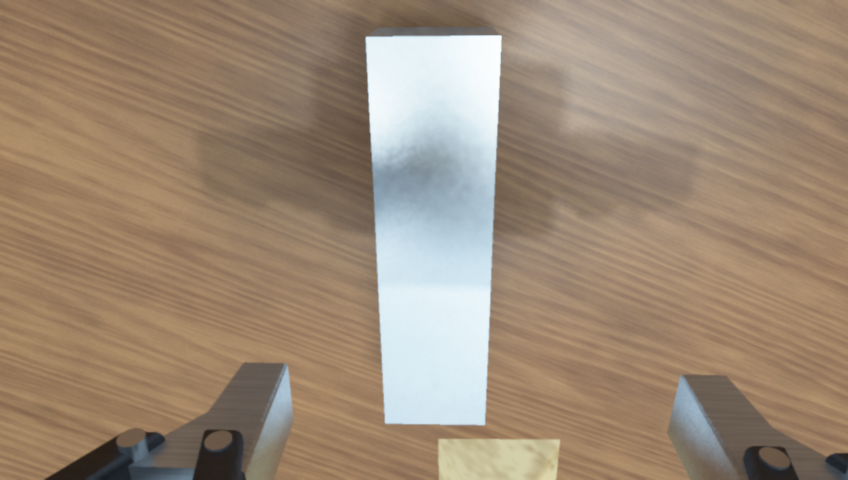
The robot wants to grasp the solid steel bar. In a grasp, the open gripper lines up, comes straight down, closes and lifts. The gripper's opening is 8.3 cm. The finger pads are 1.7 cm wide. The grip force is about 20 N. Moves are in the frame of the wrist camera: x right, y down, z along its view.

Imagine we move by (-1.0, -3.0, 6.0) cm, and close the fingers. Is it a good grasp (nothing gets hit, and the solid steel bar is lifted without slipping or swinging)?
Yes.

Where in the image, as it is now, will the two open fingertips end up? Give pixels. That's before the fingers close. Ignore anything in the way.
(303, 251) and (561, 257)
